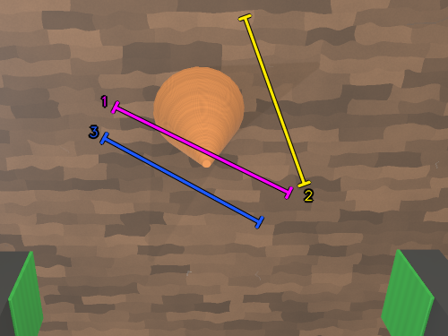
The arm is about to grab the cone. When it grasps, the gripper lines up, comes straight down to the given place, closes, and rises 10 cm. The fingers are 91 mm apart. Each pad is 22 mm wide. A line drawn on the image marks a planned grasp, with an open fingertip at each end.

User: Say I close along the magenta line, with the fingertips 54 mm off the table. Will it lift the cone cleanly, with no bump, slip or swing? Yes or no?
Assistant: Yes
